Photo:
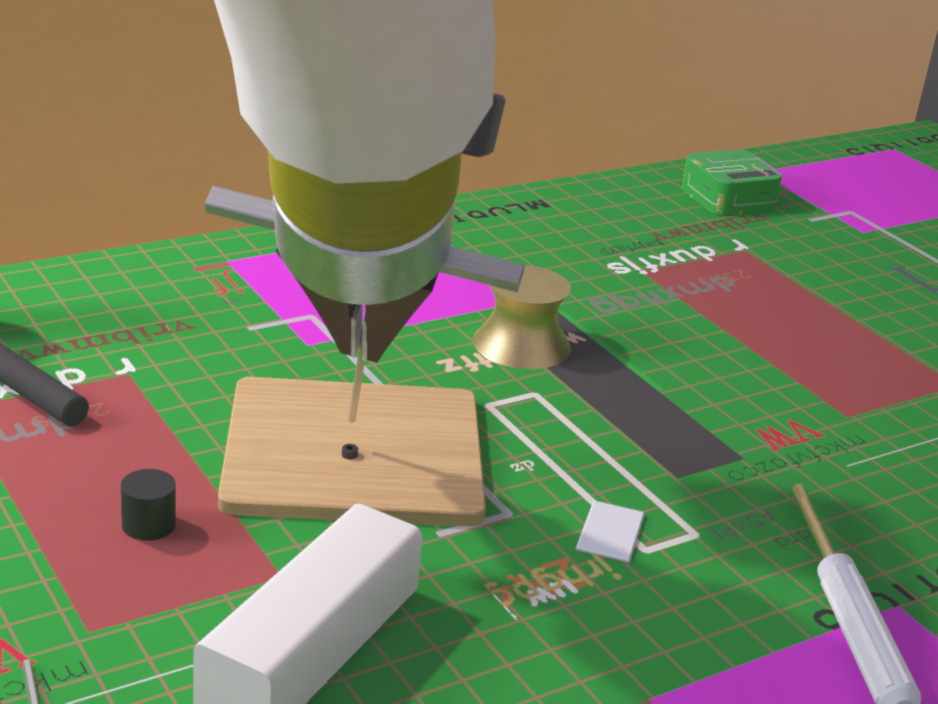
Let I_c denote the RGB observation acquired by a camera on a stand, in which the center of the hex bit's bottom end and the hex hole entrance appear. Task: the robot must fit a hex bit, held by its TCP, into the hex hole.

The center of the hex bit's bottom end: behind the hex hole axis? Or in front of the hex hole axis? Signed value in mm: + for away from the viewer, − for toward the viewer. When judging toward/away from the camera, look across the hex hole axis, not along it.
6
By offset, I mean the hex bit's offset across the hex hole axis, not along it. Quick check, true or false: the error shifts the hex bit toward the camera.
False
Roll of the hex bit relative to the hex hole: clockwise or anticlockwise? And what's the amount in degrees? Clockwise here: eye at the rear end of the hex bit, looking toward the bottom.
Unclear from this view: somewhere between 57.0° clockwise and 2.0° clockwise. I'd look again from closer, or from another side.
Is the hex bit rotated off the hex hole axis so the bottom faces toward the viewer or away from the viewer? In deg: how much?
4.7° away
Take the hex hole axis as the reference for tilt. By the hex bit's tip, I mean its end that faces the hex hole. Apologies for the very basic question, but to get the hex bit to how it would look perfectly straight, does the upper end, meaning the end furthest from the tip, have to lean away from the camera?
Yes
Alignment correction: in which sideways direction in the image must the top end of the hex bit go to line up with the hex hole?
Left
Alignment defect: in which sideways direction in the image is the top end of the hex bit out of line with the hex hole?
Right
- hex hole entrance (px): (350, 447)
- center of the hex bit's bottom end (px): (351, 420)
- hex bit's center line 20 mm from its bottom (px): (357, 380)
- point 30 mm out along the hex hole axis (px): (354, 382)
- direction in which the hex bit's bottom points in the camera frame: [-0.17, 0.82, 0.55]
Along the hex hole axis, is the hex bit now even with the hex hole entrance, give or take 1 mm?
no
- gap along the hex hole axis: 9 mm
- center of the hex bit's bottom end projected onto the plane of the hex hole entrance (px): (350, 439)
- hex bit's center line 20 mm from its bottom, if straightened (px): (354, 377)
